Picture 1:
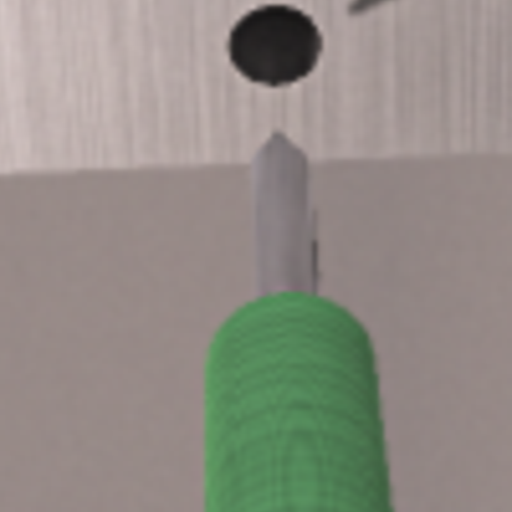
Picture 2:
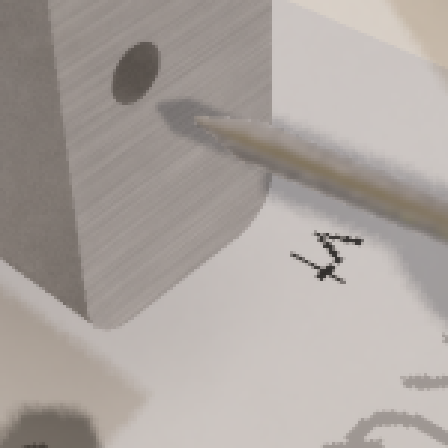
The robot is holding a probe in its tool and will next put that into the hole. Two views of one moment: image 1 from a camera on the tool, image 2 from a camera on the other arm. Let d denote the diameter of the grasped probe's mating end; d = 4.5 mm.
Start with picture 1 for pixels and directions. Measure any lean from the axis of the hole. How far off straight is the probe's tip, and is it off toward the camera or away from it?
9°, away from the camera

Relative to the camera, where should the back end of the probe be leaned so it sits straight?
Away from the camera

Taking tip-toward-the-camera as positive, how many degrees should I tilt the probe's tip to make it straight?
9 degrees

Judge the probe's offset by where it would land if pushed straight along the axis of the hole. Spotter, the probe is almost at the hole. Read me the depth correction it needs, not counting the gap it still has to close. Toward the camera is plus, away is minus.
+1.6 mm

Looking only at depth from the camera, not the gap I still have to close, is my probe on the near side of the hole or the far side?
It's on the far side.
